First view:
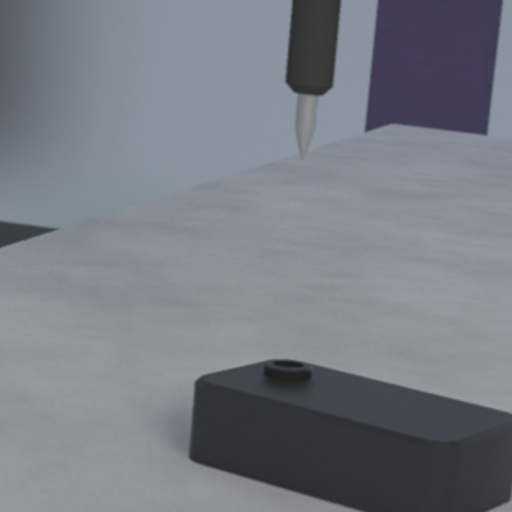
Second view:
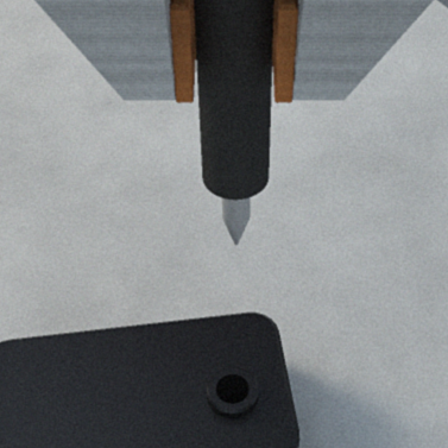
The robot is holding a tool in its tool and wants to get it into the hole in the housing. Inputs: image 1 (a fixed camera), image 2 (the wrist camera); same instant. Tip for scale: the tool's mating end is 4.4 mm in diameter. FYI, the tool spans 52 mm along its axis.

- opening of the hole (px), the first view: (288, 364)
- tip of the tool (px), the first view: (302, 159)
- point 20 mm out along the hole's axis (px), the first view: (296, 273)
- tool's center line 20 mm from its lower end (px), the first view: (311, 63)
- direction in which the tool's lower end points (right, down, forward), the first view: [-0.11, 0.97, 0.23]
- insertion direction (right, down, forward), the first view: [-0.11, 0.97, 0.23]
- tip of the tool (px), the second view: (236, 243)
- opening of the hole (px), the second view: (232, 388)
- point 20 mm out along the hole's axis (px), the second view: (231, 331)
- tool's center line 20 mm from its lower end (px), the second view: (235, 154)
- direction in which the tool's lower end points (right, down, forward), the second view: [0.01, 0.72, 0.70]
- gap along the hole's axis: 44.3 mm
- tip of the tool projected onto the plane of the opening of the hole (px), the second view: (238, 387)
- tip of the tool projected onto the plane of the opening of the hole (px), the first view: (283, 363)
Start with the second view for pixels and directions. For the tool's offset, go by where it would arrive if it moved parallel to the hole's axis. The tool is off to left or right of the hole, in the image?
Right
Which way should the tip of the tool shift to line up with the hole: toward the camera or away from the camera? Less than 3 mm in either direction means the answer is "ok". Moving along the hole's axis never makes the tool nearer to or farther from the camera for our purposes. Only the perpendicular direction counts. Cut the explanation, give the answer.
ok
